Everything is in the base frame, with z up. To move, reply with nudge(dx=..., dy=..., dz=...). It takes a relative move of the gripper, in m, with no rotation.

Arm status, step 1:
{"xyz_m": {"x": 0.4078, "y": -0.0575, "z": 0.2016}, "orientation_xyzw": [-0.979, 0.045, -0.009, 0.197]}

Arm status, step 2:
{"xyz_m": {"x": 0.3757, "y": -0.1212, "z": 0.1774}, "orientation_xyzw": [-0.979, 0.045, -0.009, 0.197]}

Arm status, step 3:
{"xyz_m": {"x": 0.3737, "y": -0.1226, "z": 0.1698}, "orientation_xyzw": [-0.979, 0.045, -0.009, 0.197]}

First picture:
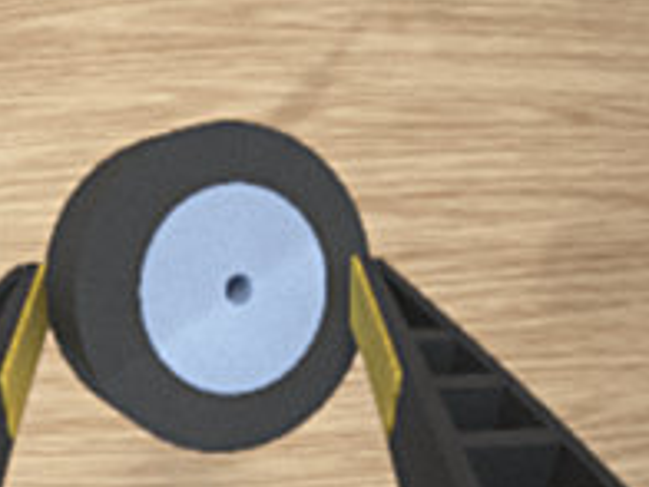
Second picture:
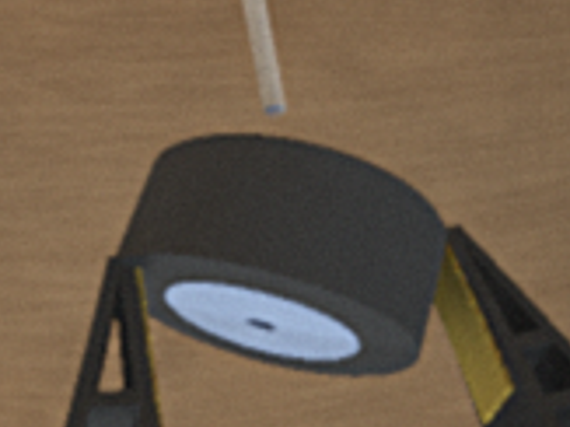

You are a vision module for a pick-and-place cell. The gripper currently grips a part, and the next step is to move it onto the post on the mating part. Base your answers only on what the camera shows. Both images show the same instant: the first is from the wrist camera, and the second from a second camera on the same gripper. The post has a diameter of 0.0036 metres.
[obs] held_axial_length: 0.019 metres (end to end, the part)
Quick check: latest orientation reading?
[-0.979, 0.045, -0.009, 0.197]

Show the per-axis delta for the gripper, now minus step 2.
{"x": -0.0020, "y": -0.0014, "z": -0.0076}
